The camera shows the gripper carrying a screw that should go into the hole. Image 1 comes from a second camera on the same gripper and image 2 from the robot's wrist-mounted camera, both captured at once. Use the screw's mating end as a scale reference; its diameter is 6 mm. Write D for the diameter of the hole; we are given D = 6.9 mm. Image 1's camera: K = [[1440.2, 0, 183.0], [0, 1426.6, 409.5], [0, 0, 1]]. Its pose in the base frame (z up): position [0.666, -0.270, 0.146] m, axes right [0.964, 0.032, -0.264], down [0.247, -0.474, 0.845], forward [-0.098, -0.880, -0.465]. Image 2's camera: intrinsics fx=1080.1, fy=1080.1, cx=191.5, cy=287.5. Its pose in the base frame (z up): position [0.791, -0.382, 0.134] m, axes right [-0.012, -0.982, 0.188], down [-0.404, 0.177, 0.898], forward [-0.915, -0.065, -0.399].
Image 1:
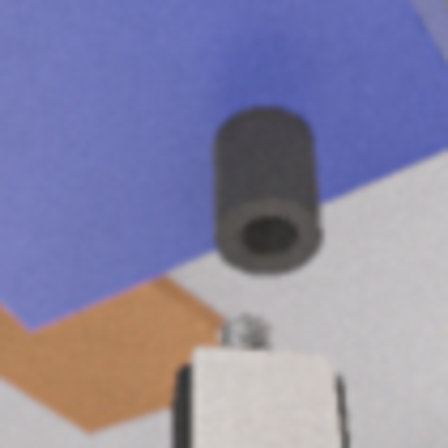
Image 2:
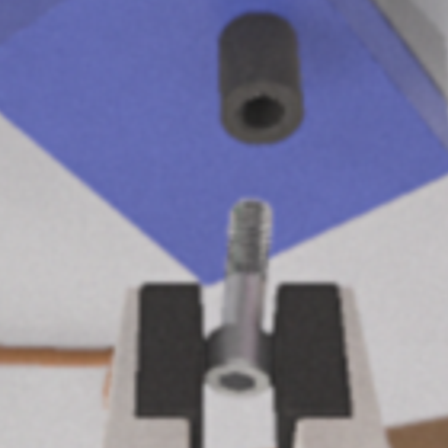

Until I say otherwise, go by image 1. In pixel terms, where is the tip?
[246, 331]
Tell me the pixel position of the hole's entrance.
[268, 239]
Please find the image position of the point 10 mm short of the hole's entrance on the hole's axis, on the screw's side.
[272, 301]
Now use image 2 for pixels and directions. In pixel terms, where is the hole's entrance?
[261, 115]
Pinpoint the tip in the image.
[251, 211]
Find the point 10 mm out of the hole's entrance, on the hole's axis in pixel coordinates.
[264, 162]
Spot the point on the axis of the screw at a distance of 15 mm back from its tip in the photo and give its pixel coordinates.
[244, 297]
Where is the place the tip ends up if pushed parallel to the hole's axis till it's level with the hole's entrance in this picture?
[248, 131]
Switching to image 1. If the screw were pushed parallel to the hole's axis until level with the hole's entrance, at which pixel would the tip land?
[242, 225]
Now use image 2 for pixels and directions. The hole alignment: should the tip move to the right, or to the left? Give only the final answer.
Right
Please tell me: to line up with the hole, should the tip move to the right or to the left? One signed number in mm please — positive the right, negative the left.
2.2
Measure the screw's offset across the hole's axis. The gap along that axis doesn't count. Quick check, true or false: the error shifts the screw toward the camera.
False
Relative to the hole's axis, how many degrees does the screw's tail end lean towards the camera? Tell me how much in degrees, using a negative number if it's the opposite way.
-2
